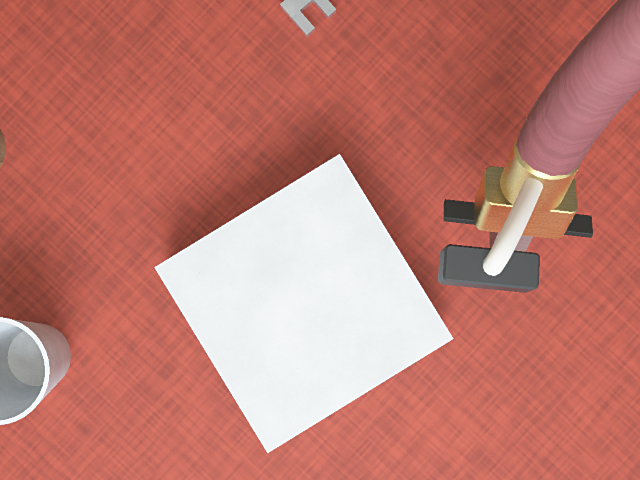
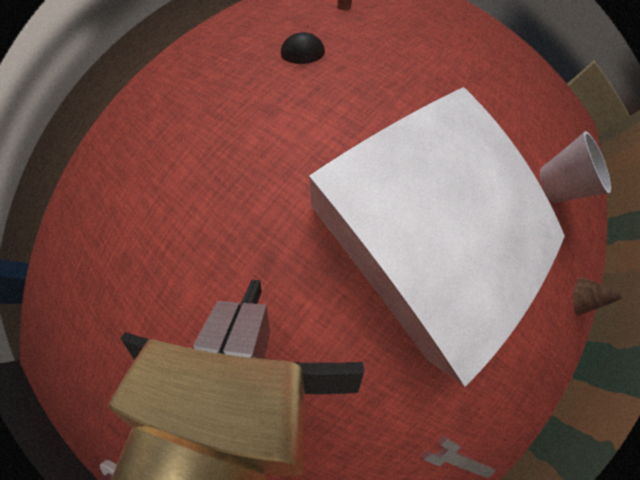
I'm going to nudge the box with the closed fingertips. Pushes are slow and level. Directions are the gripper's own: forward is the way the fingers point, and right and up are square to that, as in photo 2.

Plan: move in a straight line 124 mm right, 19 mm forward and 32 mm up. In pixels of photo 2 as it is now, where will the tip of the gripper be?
(428, 235)

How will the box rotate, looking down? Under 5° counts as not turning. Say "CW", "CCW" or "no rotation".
no rotation
